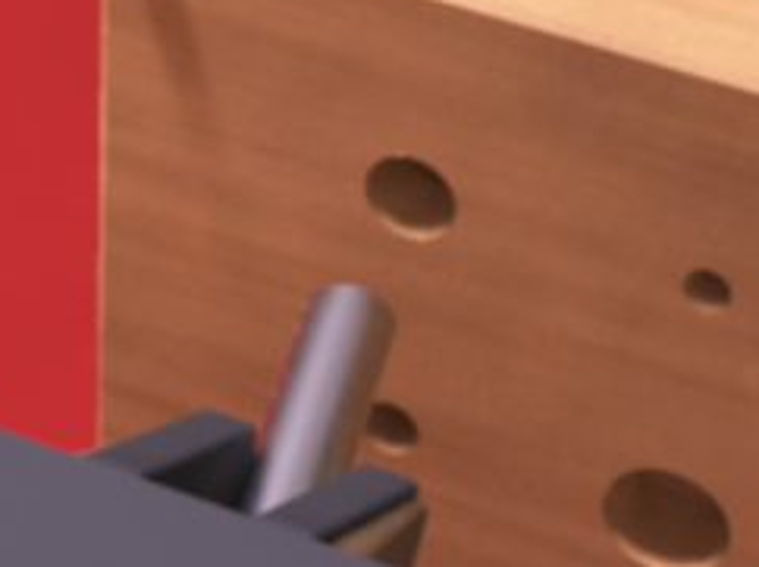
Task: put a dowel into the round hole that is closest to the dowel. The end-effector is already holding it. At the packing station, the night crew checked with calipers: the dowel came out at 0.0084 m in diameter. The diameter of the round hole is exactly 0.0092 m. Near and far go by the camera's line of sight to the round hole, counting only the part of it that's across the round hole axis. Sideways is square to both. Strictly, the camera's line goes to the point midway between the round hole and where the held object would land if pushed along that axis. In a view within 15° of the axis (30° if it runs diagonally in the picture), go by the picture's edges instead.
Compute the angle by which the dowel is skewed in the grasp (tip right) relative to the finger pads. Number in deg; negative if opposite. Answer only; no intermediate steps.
-11

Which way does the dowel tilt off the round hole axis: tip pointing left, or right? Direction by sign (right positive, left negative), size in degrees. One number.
-12

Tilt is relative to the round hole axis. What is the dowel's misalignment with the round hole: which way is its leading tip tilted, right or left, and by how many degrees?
Left, 12 degrees

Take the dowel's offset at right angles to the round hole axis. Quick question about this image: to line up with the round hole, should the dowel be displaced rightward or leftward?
It should be displaced leftward.

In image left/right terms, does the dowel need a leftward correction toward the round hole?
Yes
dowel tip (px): [353, 311]
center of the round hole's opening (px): [410, 197]
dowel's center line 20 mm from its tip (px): [298, 471]
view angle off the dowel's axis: 46 deg
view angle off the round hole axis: 42 deg
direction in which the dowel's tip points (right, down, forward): [0.29, -0.73, 0.62]
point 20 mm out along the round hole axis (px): [320, 323]
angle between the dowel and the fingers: 36 deg
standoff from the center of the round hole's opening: 0.0170 m
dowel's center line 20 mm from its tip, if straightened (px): [256, 446]
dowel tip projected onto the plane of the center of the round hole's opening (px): [428, 204]
